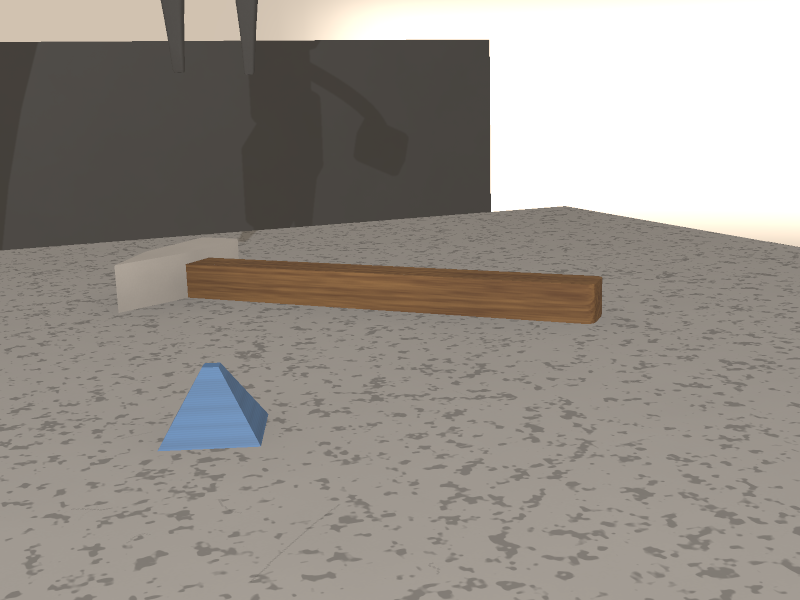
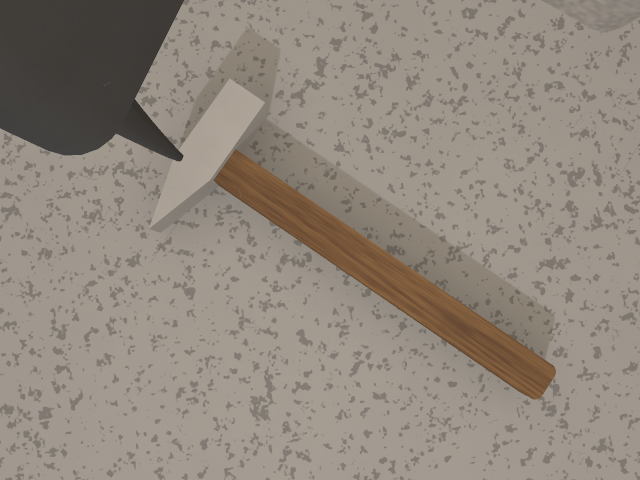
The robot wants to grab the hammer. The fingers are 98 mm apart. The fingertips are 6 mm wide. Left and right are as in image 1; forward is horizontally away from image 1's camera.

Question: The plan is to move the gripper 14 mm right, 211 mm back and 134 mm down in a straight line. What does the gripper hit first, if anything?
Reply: The table
